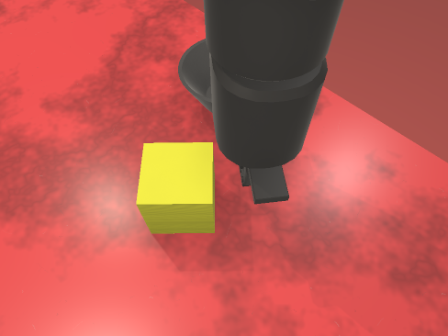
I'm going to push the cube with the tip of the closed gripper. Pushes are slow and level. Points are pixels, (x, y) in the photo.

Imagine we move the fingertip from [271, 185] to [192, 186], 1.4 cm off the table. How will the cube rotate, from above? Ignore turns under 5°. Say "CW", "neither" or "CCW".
CCW
